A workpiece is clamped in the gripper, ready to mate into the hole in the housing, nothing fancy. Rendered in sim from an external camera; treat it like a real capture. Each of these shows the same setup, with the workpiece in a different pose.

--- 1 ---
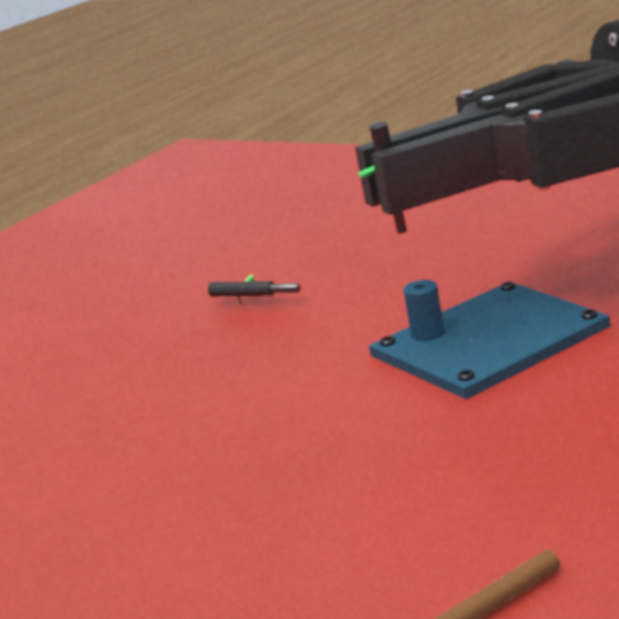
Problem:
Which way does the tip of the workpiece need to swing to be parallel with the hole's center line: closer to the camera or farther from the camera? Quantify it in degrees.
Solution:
Closer, 1 degree
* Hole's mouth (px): [419, 286]

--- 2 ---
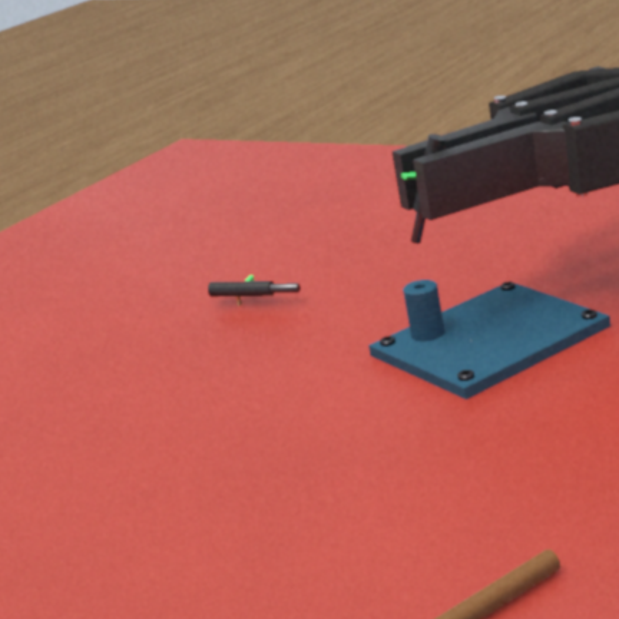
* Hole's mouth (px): [419, 286]

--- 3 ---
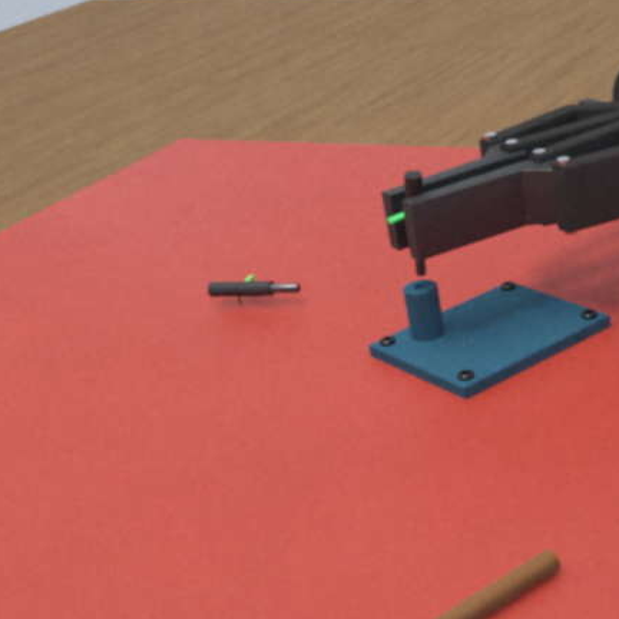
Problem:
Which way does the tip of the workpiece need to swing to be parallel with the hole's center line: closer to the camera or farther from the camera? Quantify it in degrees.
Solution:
Closer, 9 degrees
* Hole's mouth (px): [419, 286]

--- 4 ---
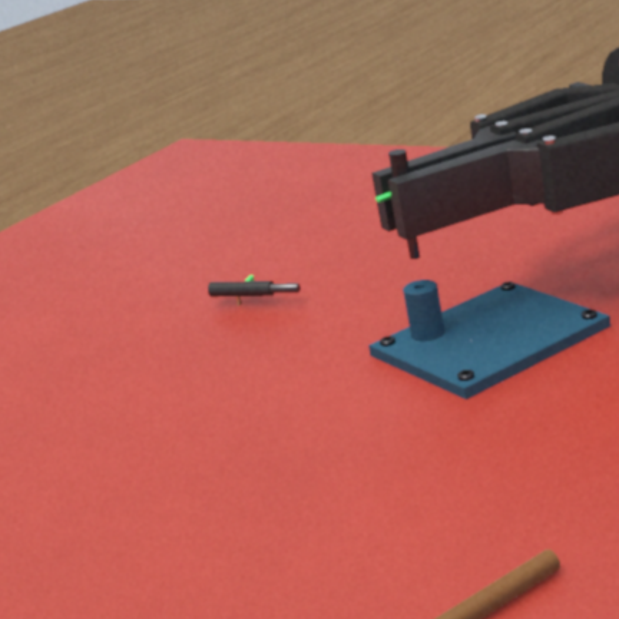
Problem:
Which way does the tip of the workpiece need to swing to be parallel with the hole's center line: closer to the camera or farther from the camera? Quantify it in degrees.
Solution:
0 degrees
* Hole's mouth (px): [419, 286]

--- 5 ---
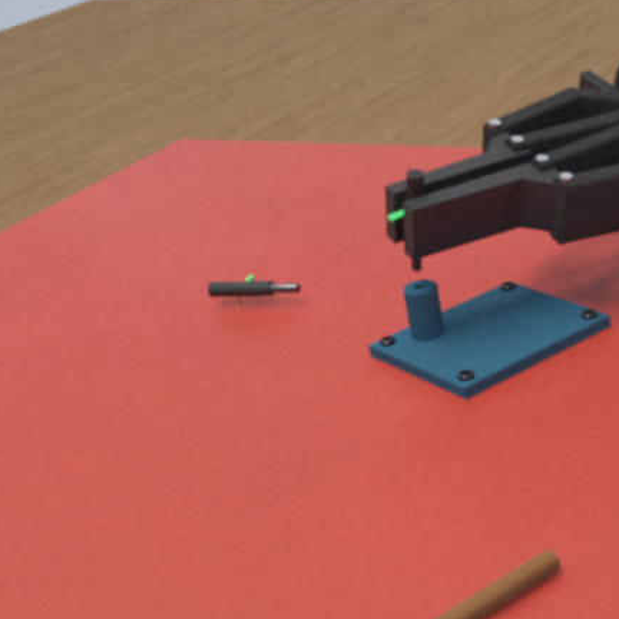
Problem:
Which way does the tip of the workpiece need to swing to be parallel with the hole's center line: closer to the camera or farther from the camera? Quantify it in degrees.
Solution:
Closer, 13 degrees
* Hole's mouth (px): [419, 286]

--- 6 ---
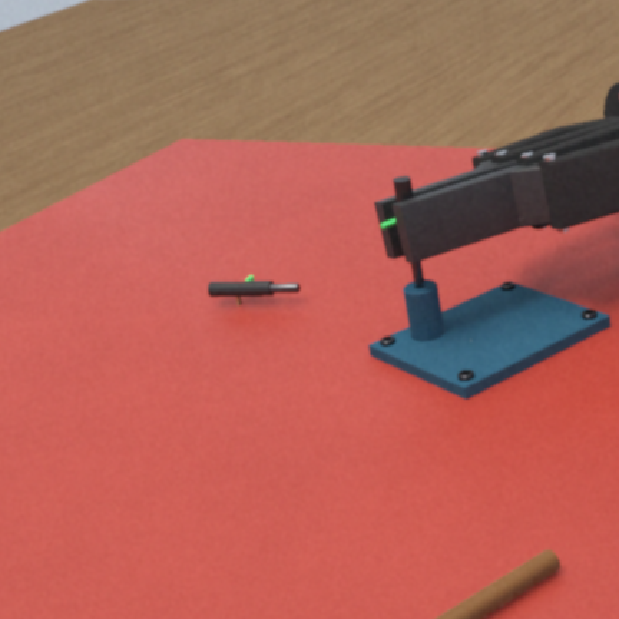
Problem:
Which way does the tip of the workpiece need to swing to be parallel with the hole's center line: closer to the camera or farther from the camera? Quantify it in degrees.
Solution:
0 degrees
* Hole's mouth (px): [419, 286]

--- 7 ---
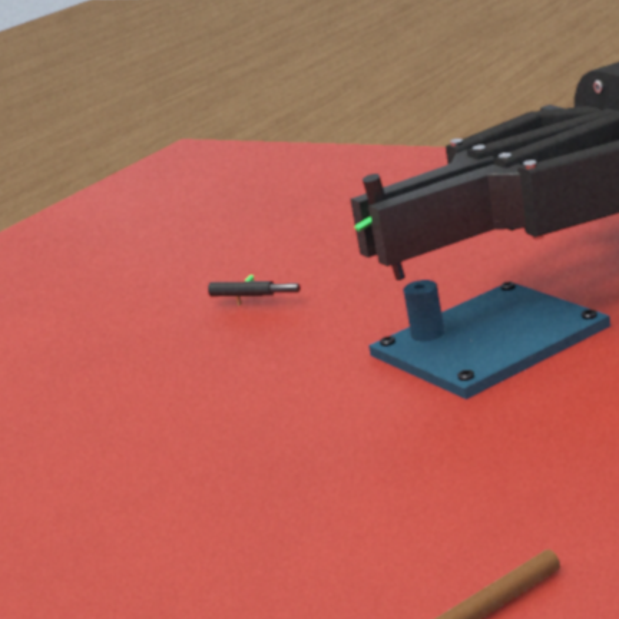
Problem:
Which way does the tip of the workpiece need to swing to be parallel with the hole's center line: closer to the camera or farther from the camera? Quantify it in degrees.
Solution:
Closer, 5 degrees
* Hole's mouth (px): [419, 286]

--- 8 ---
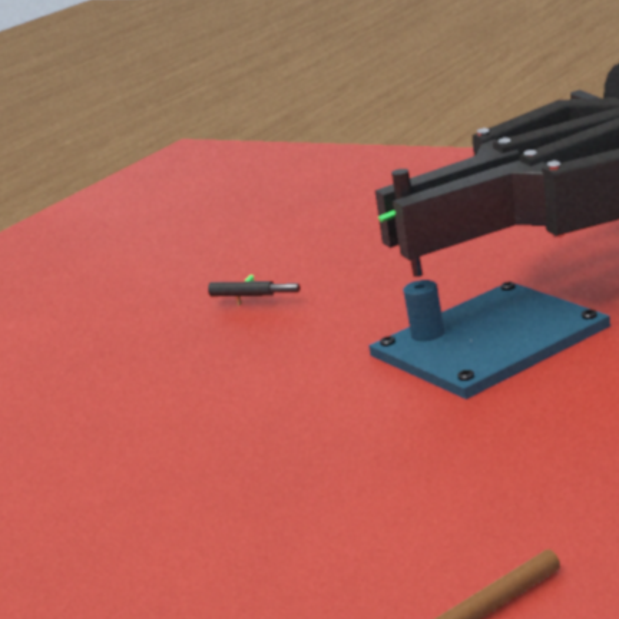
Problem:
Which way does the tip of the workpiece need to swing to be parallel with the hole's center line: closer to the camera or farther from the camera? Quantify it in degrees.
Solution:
0 degrees
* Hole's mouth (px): [419, 286]
